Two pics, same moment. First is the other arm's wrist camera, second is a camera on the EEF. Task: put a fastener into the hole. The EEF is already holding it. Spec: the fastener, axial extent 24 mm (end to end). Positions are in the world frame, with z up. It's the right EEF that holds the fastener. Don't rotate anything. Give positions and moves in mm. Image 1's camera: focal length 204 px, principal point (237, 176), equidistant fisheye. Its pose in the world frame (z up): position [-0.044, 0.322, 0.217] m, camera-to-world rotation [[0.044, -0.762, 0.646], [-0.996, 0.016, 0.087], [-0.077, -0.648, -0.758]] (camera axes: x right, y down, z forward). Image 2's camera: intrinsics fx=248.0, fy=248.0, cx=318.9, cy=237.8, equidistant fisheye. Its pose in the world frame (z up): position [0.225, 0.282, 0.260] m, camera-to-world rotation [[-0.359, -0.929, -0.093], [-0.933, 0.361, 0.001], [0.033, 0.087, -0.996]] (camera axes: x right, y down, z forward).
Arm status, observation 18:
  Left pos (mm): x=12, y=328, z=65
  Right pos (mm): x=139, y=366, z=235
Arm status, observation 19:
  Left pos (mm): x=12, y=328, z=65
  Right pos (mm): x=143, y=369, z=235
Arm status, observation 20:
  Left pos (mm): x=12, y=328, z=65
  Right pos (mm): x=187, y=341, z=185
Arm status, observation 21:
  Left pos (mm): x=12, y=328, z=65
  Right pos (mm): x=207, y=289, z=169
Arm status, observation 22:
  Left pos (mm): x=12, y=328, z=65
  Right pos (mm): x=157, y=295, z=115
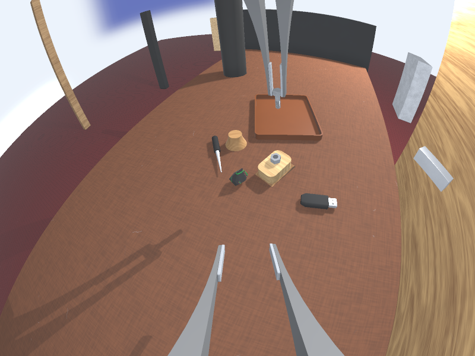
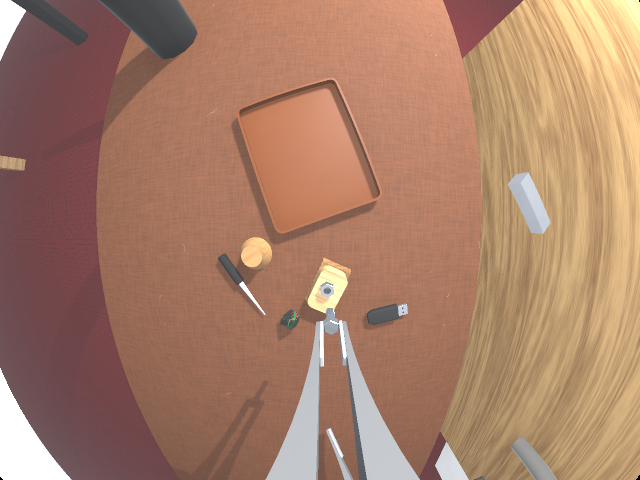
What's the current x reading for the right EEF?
157 mm
